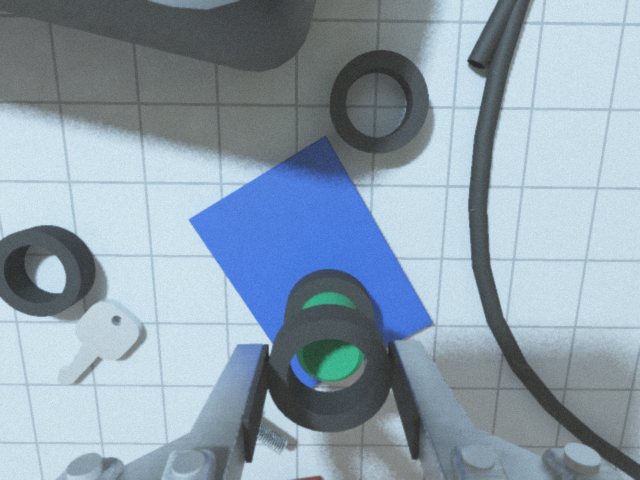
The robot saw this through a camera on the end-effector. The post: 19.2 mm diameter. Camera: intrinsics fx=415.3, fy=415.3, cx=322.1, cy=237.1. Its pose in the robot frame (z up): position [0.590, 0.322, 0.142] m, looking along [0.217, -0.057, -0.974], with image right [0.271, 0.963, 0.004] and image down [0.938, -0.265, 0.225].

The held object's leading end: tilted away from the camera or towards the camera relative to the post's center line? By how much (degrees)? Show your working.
If it were straight, the held object would be seen about 29° from end-on
It's seen about 29° from end-on
Its rear end leans 29 - 29 = 0°
Answer: 0°

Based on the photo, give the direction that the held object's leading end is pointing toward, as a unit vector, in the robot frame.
[0.00, 0.00, -1.00]

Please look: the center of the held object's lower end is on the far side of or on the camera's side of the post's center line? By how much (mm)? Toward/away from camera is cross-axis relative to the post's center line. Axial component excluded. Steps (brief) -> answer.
Leading end at (328, 357), post at (330, 354)
Gap along the axis ≈ 6.1 mm
Pushed straight on, it lands at (328, 345)
Its miss has a component of 8.9 px towards the camera
Scale that way ≈ 3.37 px/mm
Offset = 8.9 / 3.37 = 2.6 mm
Answer: camera's side, 2.6 mm

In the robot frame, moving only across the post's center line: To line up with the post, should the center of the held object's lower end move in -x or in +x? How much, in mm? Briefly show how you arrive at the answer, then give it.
Move right ≈ 0.6 mm, along [0.23, 0.97, 0.00]
Move away from the camera ≈ 2.7 mm, along [0.97, -0.23, 0.00]
x: 0.6 × 0.23 + 2.7 × 0.97 = 2.8 mm
Answer: +x, 2.8 mm

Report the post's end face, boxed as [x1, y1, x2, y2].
[303, 328, 358, 379]

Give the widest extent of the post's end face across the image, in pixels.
56 px

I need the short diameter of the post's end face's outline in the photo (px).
51 px

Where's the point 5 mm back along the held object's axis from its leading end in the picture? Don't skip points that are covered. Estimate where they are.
(329, 367)

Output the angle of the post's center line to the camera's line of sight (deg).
29°

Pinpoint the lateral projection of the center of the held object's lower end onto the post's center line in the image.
(331, 366)

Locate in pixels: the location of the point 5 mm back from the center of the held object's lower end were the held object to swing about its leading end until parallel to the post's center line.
(329, 367)

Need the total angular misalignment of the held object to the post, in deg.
0°
